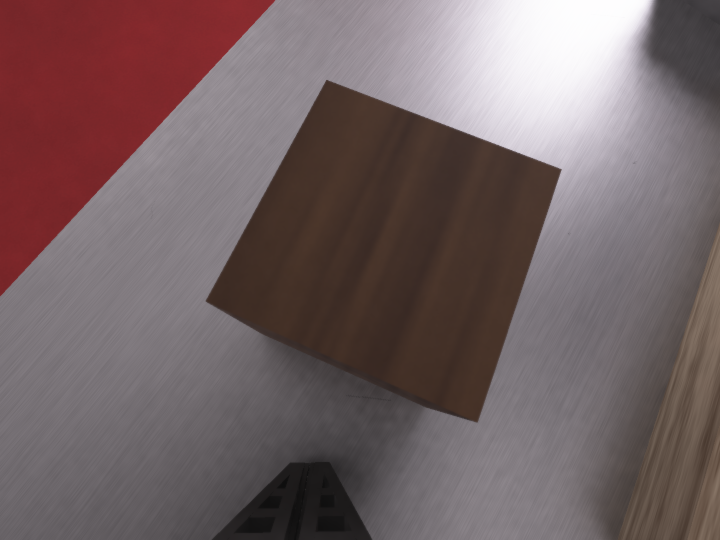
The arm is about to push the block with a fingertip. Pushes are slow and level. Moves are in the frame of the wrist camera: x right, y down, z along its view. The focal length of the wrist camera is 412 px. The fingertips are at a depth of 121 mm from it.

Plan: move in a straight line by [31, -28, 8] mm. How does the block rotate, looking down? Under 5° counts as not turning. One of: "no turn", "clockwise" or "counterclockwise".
counterclockwise

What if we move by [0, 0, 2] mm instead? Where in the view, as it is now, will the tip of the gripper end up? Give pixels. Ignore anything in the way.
[311, 468]

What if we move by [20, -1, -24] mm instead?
[382, 517]

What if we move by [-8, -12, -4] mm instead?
[280, 438]
